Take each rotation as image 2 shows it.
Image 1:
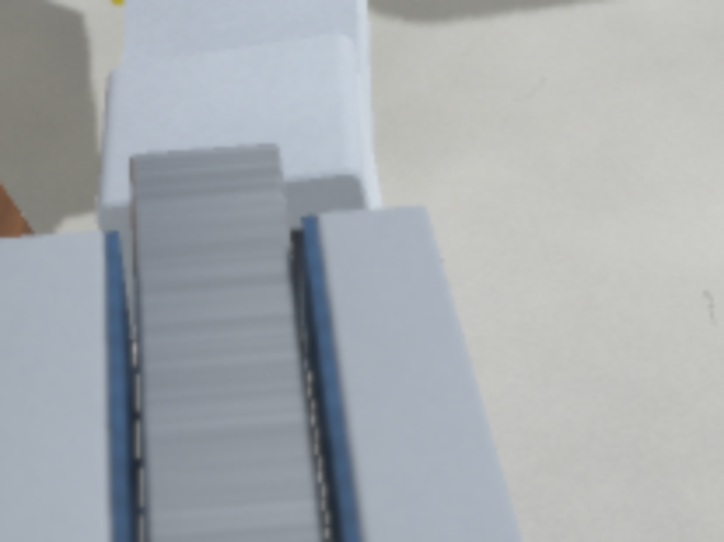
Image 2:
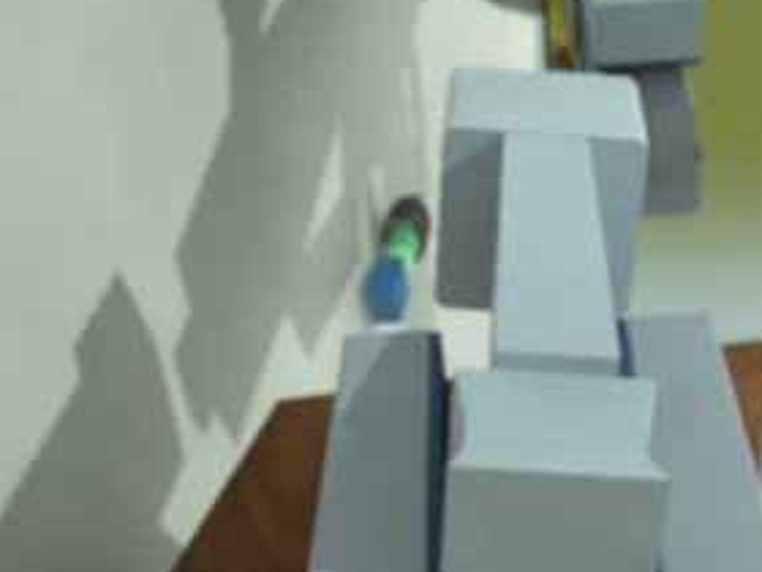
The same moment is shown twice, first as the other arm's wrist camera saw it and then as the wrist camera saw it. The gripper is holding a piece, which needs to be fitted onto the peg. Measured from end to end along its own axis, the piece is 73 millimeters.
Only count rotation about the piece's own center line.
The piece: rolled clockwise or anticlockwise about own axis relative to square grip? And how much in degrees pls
8° clockwise
